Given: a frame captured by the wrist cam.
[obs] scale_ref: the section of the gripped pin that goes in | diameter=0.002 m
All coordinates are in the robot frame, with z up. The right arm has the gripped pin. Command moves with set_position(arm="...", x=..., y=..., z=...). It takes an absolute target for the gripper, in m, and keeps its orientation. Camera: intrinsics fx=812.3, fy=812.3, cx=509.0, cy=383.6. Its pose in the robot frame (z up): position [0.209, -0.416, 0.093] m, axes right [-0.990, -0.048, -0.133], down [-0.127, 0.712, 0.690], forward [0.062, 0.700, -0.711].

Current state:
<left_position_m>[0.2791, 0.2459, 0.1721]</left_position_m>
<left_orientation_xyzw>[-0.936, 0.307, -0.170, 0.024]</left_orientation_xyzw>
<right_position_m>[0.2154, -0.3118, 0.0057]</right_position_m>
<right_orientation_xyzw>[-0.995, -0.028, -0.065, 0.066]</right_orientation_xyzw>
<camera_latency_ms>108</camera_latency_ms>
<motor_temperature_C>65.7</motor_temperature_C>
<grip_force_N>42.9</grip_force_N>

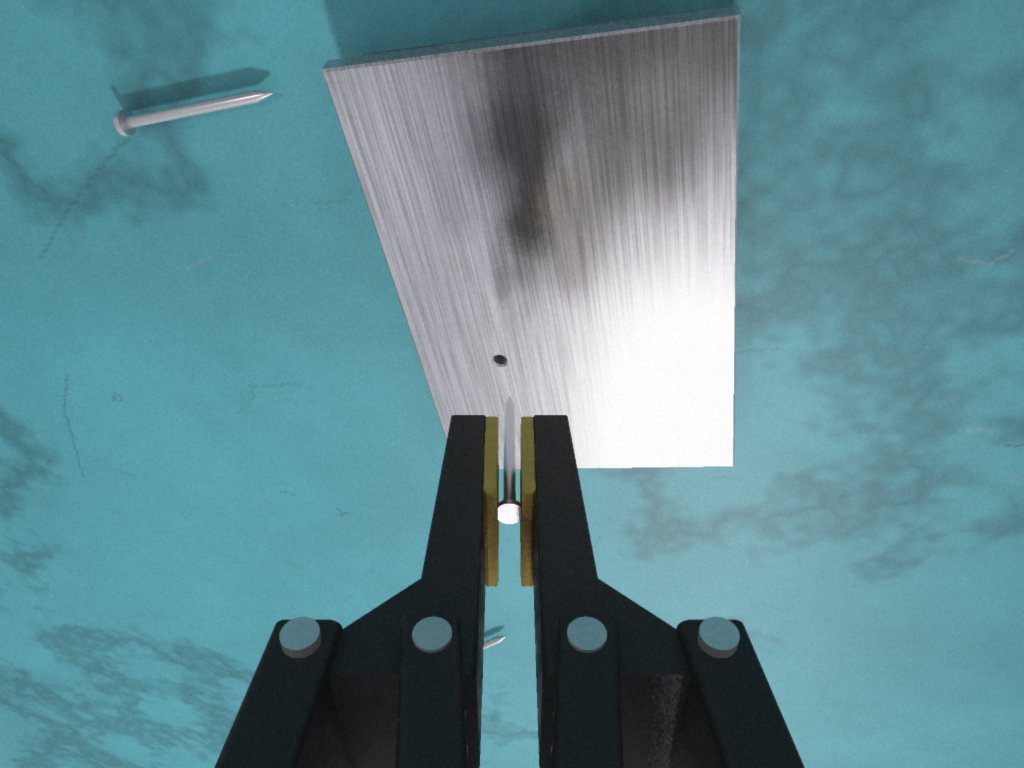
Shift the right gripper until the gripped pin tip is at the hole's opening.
set_position(arm="right", x=0.2187, y=-0.3102, z=-0.0053)
